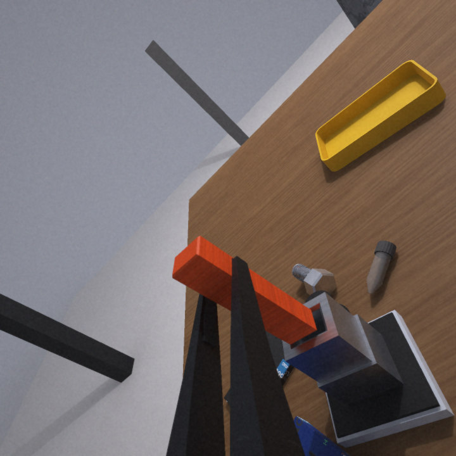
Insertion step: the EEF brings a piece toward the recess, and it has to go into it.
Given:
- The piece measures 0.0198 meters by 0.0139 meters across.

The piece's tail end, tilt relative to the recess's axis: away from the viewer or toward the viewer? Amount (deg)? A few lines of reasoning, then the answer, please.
If it were straight, the piece would be seen about 45° from end-on
It's seen about 44° from end-on
Its tail end leans 45 - 44 = 1° toward the viewer, so its leading end points away from the viewer
So: 1° toward

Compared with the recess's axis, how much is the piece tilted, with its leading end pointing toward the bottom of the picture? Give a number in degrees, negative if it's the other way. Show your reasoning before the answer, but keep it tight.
Leading end at (301,327)
50 mm back along its center line: (243,291)
If it were straight, that would be at (244,286)
The difference has a component of 5.1 px toward the bottom of the picture
At about 1.88 px/mm, that's 5.1 / 1.88 = 2.7 mm
Its tail end leans asin(2.7 / 50) = 3° that way, so its leading end points toward the top of the picture
So: -3

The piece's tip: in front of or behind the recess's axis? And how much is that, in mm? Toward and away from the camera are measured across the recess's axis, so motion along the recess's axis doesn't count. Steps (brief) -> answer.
Leading end at (301,327), recess at (305,325)
Gap along the axis ≈ 0.7 mm
Pushed straight in, it lands at (302,328)
Its miss has a component of 1.1 px away from the viewer
Scale that way ≈ 1.26 px/mm
Offset = 1.1 / 1.26 = 0.9 mm
So: 0.9 mm behind
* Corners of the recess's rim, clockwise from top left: (289,322), (317,306), (323,329), (293,345)
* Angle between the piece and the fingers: 90°
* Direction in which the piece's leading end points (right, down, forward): [0.73, 0.53, 0.43]
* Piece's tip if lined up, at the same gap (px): (304,325)
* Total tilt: 3°
